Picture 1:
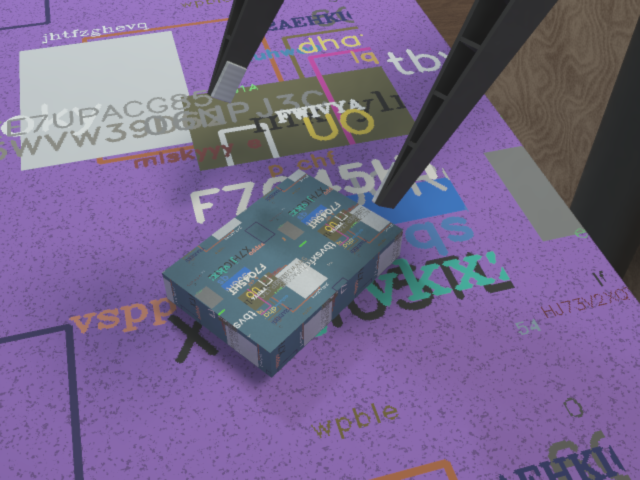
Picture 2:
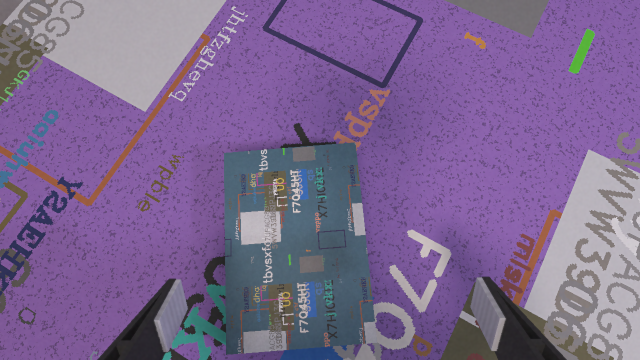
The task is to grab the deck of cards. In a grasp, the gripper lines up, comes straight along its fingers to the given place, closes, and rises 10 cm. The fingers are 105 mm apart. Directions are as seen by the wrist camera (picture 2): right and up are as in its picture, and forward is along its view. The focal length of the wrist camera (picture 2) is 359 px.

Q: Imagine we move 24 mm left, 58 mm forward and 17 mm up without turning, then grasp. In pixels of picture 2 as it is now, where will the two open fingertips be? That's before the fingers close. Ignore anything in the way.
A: (179, 227) and (379, 225)

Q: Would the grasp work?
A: Yes.

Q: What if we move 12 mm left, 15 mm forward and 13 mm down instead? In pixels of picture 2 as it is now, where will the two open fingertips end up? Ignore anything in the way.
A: (170, 313) and (428, 312)

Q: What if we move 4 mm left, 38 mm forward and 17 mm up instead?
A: (206, 232) and (429, 230)
